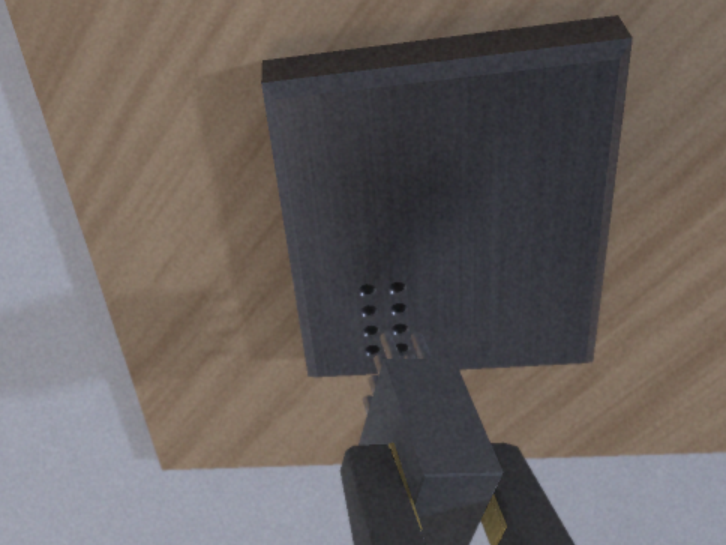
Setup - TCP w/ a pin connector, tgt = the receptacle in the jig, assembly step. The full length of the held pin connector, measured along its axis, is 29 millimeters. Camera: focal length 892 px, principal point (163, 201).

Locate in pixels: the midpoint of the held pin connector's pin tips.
(391, 368)

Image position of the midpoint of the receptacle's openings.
(384, 320)

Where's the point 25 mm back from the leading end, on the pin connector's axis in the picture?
(437, 498)

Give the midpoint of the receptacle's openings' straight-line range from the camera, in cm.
16.5 cm

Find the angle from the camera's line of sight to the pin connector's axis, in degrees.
50.7°

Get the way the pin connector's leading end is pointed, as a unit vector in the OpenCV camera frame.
[-0.06, -0.61, 0.79]

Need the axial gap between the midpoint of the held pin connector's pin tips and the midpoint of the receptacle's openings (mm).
11 mm

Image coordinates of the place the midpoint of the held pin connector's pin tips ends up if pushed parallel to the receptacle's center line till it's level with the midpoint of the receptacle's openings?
(385, 319)

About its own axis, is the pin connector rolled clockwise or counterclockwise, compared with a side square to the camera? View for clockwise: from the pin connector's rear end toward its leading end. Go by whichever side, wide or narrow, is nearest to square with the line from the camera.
clockwise

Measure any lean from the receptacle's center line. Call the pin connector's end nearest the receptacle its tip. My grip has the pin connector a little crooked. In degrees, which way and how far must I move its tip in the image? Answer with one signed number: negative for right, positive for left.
-9.7°

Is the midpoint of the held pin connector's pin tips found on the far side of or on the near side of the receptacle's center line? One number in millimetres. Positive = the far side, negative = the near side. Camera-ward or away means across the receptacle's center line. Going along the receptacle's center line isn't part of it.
0

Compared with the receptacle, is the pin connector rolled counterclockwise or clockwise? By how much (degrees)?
clockwise, 14.8°

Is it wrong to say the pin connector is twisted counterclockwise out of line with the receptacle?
Yes
